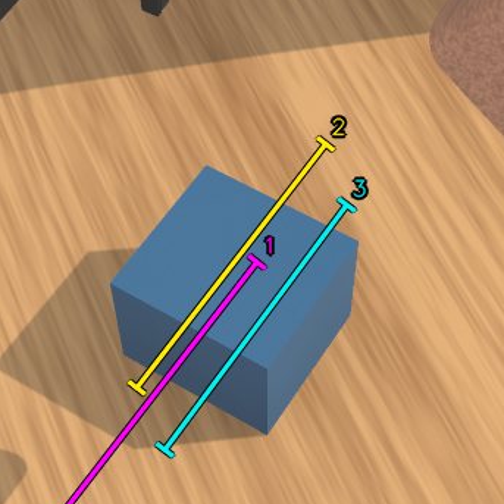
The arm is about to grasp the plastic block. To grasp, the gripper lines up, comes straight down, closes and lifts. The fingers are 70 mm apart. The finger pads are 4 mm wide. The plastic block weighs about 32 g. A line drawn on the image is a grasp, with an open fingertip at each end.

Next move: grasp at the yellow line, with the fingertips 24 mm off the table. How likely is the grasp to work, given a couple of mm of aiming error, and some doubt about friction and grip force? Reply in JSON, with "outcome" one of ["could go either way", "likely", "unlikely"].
{"outcome": "likely"}
